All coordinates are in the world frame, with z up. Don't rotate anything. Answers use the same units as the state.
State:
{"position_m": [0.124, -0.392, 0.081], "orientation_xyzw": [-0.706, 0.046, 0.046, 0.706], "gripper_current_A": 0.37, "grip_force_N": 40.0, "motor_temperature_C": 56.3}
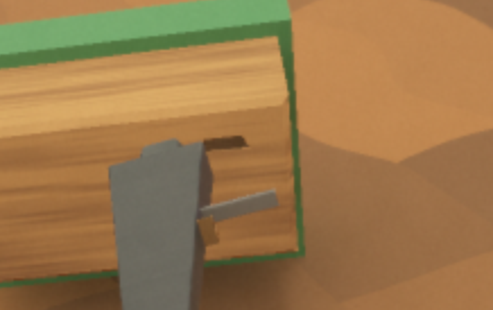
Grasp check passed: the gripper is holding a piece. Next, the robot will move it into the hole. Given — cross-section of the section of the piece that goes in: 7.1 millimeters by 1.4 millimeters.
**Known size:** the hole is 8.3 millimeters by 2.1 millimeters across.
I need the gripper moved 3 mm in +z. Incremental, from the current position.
[0.000, 0.000, 0.003]
